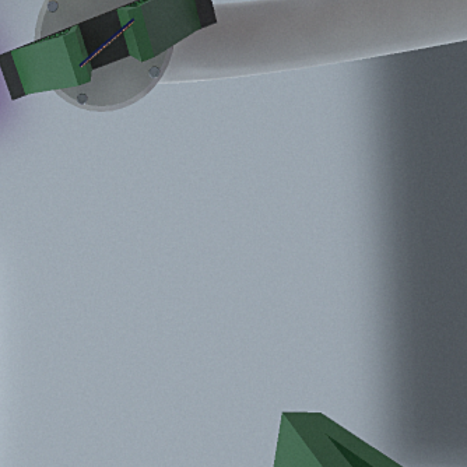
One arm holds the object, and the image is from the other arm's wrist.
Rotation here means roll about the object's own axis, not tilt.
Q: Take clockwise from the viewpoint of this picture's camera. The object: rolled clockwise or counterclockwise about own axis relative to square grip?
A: Counterclockwise

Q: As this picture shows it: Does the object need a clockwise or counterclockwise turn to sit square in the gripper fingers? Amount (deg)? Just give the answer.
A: 20 deg clockwise

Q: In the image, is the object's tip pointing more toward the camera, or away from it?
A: Toward
